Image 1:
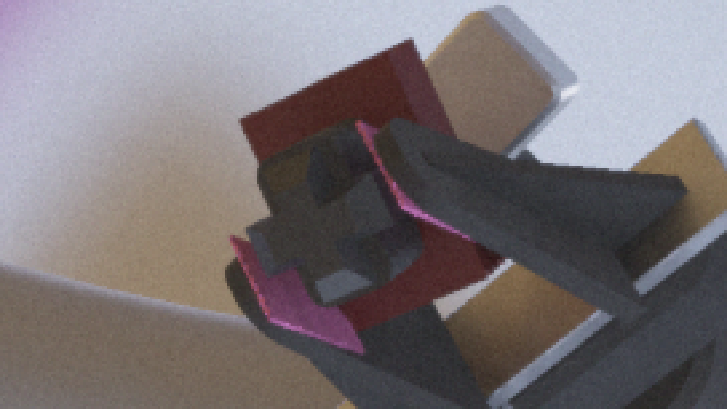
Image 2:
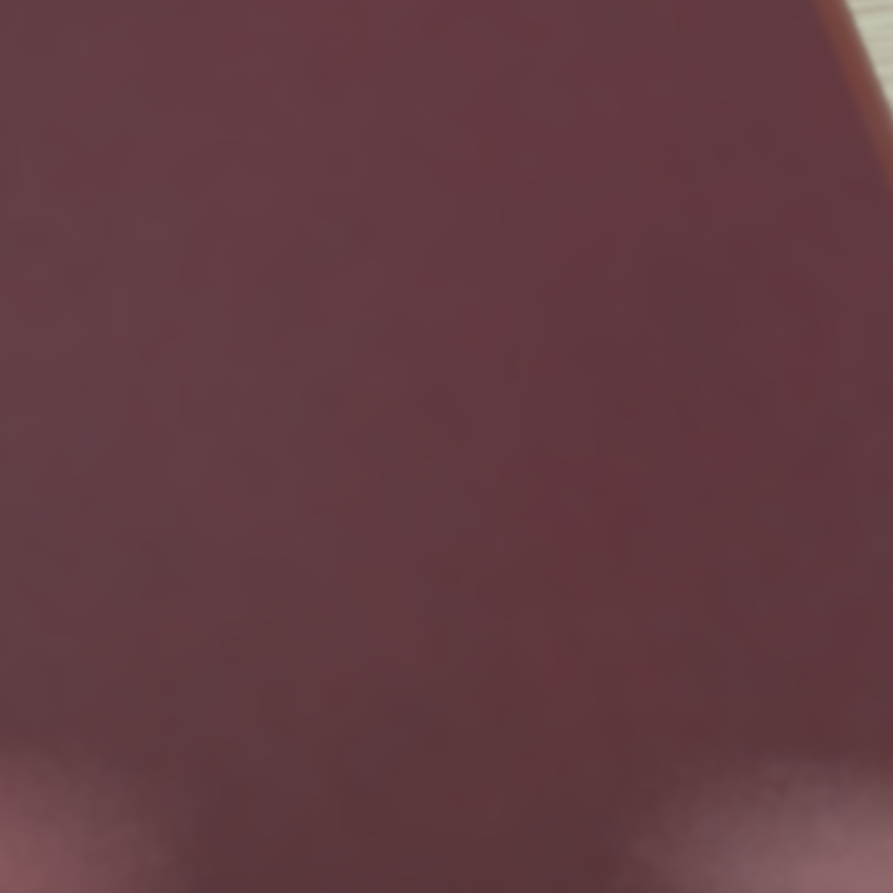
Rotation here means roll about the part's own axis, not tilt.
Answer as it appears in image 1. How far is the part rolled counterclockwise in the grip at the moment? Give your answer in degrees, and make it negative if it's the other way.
-16

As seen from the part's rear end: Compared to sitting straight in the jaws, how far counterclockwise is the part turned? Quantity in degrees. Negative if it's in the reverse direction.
16

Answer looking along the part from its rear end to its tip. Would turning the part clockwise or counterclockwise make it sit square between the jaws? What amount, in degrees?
clockwise, 16 deg
